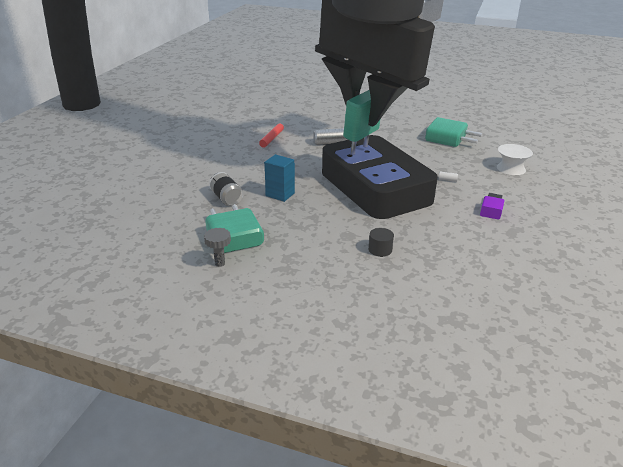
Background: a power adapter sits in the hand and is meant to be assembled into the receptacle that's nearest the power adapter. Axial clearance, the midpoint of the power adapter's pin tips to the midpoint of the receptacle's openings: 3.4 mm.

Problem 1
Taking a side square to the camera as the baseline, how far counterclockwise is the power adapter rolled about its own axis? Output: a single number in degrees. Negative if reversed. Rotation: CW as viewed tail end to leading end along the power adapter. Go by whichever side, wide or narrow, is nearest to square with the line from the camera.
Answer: -34

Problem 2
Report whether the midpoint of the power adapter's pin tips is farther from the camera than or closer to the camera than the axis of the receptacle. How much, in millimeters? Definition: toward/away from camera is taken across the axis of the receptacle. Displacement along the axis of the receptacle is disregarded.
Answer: 0 mm

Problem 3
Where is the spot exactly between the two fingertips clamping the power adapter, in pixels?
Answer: (362, 120)

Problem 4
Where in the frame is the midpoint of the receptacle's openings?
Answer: (358, 153)

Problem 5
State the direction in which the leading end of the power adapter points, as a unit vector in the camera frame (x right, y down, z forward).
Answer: [-0.06, 0.77, 0.63]

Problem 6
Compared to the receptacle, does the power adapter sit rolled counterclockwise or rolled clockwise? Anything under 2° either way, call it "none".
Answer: counterclockwise

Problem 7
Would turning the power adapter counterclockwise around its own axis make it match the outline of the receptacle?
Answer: no

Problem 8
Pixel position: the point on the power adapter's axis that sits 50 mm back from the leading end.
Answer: (365, 100)

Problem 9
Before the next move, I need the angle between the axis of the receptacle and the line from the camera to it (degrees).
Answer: 64°

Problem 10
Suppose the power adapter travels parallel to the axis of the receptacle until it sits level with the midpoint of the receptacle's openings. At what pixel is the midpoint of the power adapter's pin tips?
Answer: (358, 153)

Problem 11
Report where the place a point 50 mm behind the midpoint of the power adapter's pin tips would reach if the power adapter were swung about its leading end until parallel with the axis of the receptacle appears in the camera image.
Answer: (362, 98)

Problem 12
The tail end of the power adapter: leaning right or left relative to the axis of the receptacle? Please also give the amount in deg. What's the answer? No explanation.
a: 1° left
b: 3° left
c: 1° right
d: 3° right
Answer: d

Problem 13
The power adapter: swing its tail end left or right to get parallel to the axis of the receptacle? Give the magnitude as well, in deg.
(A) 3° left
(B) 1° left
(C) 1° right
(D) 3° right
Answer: A

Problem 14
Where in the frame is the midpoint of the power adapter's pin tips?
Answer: (359, 150)
